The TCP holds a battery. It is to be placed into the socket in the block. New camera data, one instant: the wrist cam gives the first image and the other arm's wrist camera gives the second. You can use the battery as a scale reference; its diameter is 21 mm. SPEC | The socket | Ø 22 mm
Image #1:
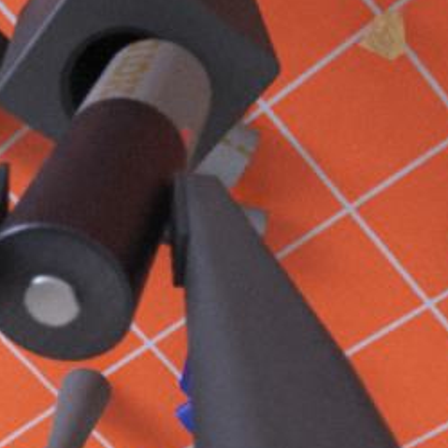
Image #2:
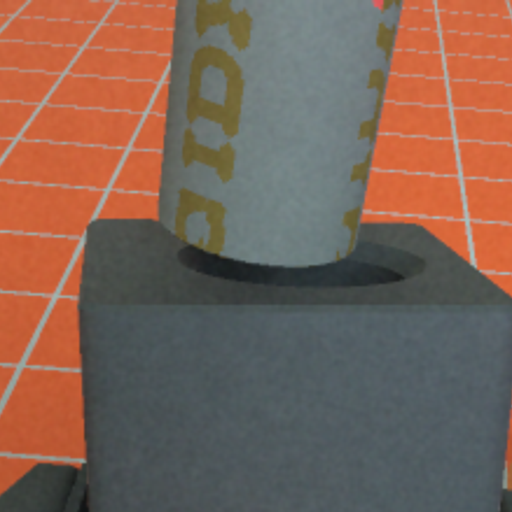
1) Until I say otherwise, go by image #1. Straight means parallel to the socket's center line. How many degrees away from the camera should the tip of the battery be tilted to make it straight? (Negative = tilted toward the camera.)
-2°

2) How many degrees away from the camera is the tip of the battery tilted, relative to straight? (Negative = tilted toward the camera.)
2°

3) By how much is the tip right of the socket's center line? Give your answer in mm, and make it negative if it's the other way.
6.1

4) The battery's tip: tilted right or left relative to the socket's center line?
Right

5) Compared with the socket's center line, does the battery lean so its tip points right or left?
Right

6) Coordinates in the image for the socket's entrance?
[125, 90]

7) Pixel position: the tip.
[157, 91]

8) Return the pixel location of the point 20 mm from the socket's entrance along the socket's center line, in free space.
[124, 136]

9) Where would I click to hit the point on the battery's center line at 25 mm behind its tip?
[129, 147]

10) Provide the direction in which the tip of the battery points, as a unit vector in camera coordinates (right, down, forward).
[0.22, -0.49, 0.85]

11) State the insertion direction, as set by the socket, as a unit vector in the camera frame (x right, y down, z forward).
[0.00, -0.53, 0.85]

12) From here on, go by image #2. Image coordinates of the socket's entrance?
[301, 258]

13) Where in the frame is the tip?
[257, 228]

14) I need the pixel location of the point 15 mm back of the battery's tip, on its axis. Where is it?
[278, 81]

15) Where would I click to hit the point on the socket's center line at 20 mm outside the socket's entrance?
[308, 48]

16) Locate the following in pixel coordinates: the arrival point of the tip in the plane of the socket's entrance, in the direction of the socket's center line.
[257, 249]

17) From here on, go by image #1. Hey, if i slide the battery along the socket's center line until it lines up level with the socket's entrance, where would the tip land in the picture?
[156, 87]

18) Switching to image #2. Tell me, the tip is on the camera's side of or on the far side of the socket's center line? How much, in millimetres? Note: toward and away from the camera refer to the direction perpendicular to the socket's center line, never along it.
4.0 mm to the far side

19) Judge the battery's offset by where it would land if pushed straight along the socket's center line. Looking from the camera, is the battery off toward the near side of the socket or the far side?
Far side
